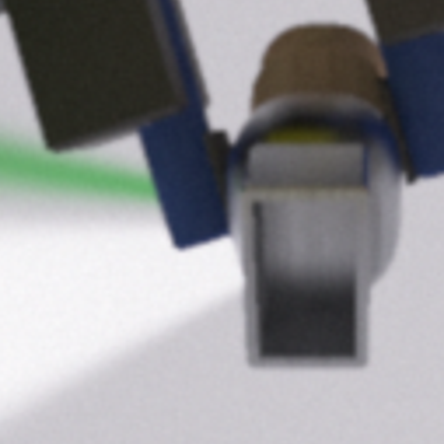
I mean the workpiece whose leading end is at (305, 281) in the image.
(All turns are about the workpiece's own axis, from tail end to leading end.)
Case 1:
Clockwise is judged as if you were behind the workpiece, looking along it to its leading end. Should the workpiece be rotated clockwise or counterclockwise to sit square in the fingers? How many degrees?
18.5° clockwise
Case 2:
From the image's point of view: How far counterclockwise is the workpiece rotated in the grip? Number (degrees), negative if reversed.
-18.5
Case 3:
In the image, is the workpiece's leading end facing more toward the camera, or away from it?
toward
